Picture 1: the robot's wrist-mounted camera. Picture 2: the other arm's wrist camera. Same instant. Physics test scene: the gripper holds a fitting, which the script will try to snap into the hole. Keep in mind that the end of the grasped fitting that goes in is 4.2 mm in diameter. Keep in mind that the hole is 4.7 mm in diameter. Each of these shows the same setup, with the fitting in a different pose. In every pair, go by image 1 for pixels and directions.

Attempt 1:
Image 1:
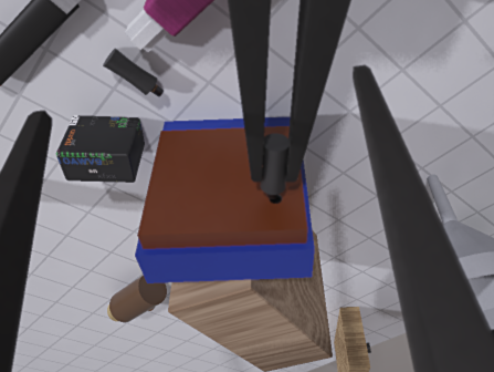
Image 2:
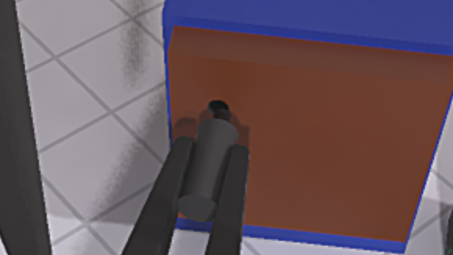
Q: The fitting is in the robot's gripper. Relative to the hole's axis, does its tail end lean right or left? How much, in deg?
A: right, 4°
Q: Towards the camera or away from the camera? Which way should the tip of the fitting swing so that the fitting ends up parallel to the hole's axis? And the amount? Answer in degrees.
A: away, 2°
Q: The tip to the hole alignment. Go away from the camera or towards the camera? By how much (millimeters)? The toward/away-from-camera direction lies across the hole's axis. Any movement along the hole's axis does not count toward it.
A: towards, 0.4 mm

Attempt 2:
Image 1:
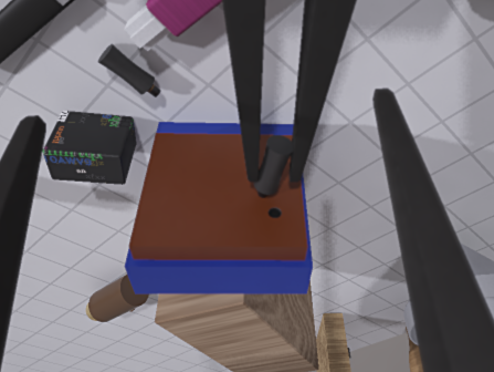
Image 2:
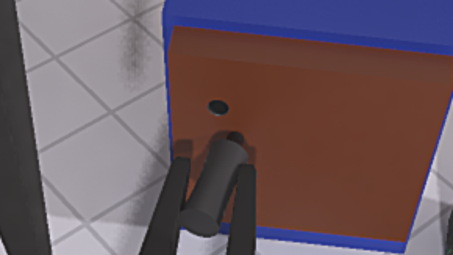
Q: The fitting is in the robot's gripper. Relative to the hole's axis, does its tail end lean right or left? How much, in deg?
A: right, 11°
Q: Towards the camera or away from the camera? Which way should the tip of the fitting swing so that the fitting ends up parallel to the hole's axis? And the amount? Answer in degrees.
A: away, 1°
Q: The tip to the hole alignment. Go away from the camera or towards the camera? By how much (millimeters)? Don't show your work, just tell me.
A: towards, 8.3 mm

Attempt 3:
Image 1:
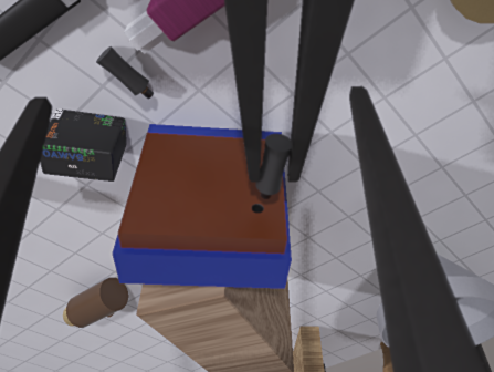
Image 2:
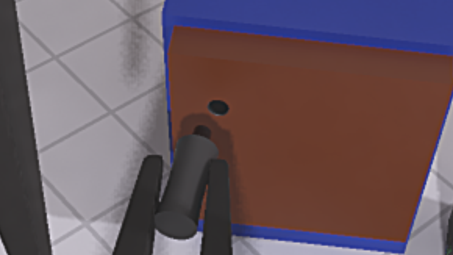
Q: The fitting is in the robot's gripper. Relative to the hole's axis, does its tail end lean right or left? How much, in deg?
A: right, 4°
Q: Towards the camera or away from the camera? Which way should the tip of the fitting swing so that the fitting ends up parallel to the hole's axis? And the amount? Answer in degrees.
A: away, 1°
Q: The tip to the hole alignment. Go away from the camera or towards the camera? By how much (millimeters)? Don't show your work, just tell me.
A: towards, 0.3 mm

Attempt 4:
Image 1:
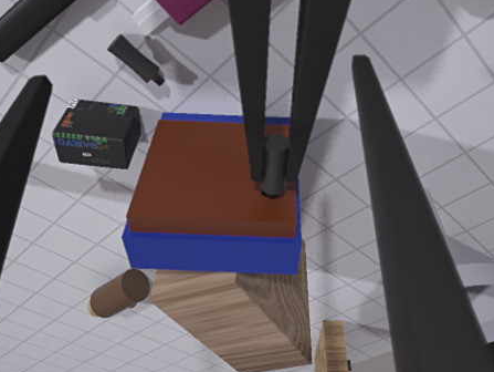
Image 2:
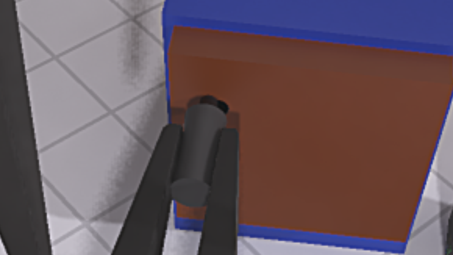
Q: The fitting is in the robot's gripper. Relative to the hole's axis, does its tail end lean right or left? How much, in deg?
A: 0°
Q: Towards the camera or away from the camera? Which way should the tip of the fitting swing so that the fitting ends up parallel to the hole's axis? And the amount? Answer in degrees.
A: 0°
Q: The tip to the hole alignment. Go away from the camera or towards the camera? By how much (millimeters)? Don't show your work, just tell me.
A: away, 1.9 mm

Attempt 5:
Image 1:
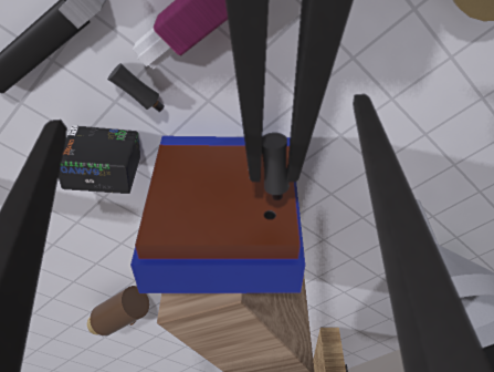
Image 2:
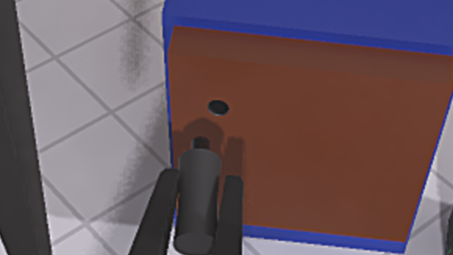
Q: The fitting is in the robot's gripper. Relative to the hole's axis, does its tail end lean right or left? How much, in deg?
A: left, 6°
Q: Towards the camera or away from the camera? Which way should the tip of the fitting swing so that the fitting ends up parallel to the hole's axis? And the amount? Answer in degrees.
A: away, 3°
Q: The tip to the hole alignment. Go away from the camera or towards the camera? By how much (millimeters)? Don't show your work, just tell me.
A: away, 0.4 mm

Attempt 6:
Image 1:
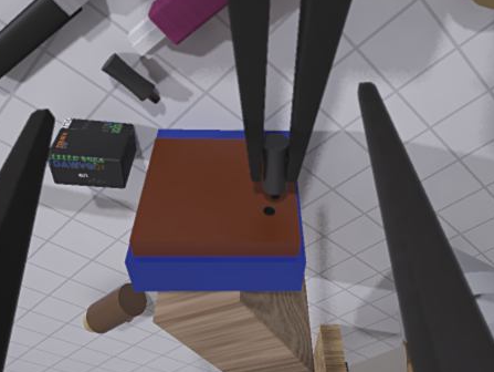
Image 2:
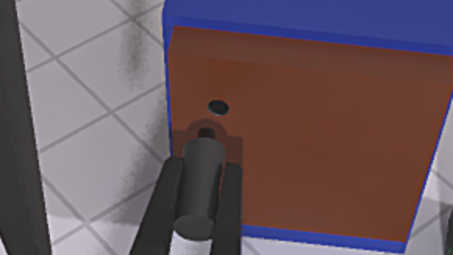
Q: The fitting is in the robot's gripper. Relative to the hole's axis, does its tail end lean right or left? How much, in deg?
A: left, 3°
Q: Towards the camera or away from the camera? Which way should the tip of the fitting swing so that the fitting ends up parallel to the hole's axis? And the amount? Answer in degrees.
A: away, 1°
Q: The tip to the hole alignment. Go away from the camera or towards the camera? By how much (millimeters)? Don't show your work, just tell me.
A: towards, 3.0 mm
